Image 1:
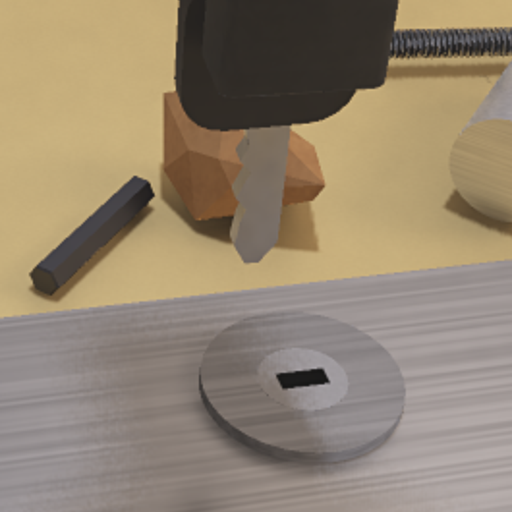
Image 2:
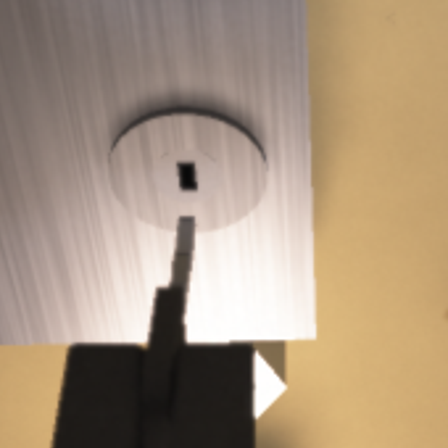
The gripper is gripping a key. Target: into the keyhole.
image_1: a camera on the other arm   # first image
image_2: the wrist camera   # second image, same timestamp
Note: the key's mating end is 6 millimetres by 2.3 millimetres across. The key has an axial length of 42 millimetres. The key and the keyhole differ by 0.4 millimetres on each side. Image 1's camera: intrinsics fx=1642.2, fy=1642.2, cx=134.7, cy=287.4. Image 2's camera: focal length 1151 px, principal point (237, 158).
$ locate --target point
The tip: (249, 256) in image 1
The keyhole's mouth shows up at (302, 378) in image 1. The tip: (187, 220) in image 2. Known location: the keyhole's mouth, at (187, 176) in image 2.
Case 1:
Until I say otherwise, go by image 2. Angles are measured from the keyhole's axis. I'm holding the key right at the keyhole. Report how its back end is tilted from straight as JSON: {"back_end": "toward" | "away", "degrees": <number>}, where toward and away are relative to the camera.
{"back_end": "toward", "degrees": 2}
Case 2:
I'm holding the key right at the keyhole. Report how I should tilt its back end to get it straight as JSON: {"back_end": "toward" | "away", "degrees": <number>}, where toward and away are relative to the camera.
{"back_end": "away", "degrees": 2}
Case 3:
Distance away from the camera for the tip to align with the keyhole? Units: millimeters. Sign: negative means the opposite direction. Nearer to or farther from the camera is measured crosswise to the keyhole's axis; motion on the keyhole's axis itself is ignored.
9.3
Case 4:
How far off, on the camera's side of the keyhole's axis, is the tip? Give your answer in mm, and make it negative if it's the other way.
9.3
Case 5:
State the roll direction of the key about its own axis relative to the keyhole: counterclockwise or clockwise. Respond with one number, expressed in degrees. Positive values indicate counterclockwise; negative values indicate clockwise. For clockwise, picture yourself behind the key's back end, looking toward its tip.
-3
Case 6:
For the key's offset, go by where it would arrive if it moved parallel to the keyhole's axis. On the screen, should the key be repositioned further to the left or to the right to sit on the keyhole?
It should be repositioned further to the left.
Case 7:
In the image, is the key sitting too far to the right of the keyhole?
Yes
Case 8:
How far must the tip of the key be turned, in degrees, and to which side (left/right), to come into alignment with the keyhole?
2 degrees, left
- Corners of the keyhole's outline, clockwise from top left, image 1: (275, 374), (323, 368), (330, 383), (282, 389)
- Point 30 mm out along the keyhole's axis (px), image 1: (335, 195)
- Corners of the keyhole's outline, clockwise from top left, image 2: (176, 162), (194, 161), (198, 190), (180, 191)
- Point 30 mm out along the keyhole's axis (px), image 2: (175, 310)
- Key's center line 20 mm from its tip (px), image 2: (174, 317)
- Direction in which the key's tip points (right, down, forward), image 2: [0.06, -0.62, 0.78]
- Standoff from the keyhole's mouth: 20.1 mm
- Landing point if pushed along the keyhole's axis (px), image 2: (195, 135)
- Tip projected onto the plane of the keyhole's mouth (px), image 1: (232, 376)
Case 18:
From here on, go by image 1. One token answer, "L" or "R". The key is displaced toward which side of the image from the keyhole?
L
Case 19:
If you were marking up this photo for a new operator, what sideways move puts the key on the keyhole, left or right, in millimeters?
Right, 9.2 mm
